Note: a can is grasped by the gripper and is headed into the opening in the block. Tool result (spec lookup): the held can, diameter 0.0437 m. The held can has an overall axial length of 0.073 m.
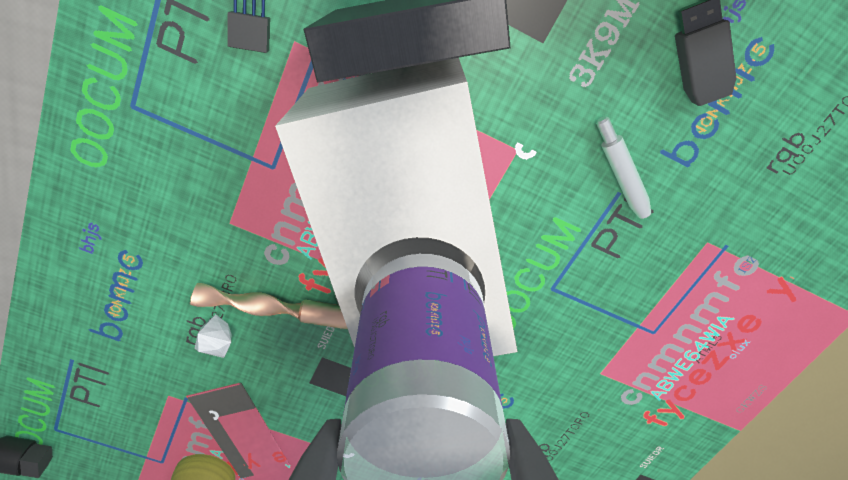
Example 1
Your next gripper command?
It's lined up and straight, so guide it straight in.
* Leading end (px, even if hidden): [422, 303]
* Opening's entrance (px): [419, 295]
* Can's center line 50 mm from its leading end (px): [423, 401]
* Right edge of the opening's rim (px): [485, 295]
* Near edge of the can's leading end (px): [423, 256]
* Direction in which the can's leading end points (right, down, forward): [0.00, -0.46, 0.89]
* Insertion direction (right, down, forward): [0.00, -0.46, 0.89]

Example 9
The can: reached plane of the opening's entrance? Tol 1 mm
No
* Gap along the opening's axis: 4.2 mm
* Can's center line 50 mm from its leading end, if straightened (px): [422, 401]
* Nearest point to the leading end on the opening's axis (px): [419, 301]
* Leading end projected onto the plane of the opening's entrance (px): [422, 297]
